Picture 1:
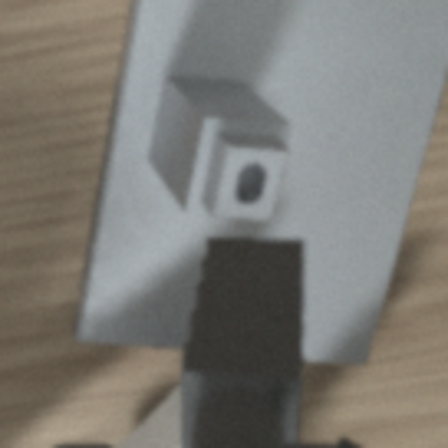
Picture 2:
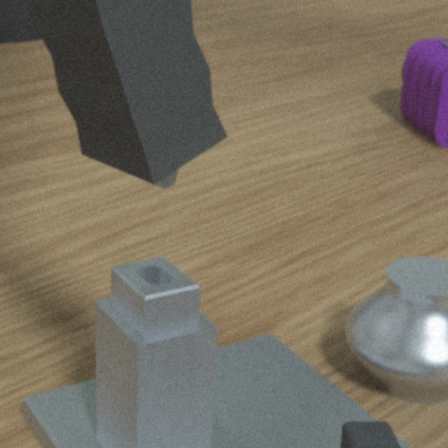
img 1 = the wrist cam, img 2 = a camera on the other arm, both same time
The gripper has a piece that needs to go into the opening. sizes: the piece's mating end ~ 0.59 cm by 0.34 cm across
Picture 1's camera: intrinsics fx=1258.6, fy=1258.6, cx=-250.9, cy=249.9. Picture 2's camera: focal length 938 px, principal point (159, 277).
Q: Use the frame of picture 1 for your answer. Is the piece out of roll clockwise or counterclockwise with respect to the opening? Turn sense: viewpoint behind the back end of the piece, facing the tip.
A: counterclockwise

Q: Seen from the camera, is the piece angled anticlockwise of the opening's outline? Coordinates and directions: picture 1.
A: Yes

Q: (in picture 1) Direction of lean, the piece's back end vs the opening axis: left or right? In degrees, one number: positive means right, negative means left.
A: -19

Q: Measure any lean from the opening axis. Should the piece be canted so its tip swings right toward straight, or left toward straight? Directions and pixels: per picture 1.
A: Left

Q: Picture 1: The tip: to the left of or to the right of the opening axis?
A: left

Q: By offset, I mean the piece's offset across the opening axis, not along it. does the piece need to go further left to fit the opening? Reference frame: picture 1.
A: no

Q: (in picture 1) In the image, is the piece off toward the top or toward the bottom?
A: Bottom

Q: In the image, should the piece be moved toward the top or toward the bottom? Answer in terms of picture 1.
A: Top
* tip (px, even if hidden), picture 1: (254, 280)
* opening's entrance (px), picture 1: (250, 183)
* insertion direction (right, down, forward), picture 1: [0.07, -0.38, 0.92]
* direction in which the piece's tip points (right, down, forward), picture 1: [0.38, -0.34, 0.86]
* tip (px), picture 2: (163, 182)
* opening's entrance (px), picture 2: (154, 275)
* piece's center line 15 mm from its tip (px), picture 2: (132, 82)
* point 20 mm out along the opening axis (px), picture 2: (156, 150)
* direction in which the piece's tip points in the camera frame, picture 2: [0.27, 0.79, 0.55]
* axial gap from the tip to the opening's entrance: 18.5 mm
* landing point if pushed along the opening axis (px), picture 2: (161, 302)
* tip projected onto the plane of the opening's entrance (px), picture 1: (218, 233)

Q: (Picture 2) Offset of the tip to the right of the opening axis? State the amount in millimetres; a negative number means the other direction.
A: 1.1

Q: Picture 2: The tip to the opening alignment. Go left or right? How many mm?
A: left, 1.1 mm
